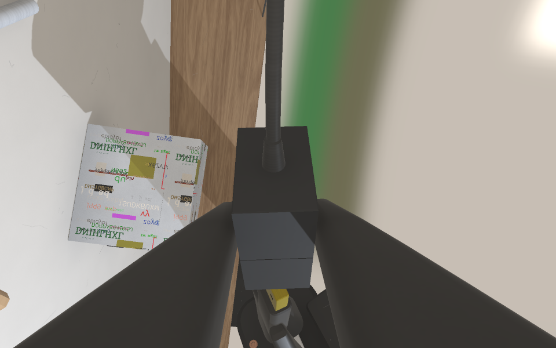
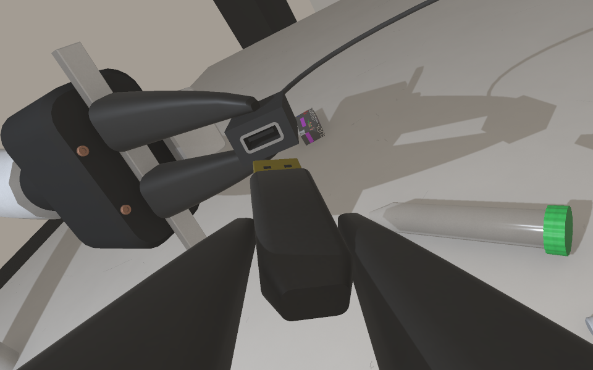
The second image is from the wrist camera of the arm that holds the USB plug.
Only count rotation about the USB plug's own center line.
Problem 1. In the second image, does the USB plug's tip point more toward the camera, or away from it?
away
